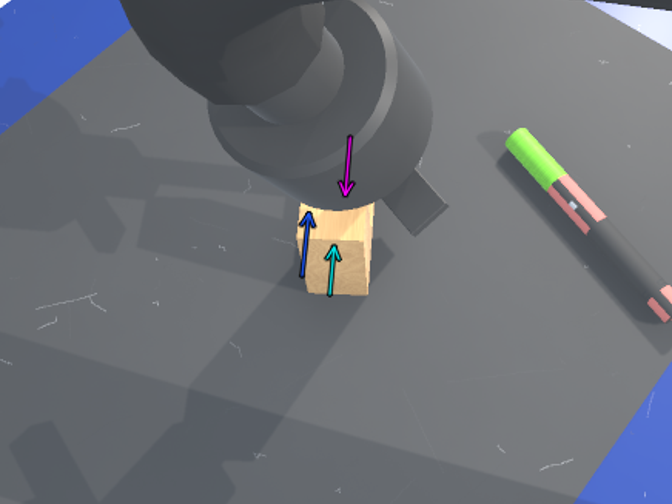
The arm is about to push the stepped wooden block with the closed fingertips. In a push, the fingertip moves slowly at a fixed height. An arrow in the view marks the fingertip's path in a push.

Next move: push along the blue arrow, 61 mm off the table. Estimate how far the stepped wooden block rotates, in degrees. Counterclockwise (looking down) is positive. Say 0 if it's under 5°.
-28
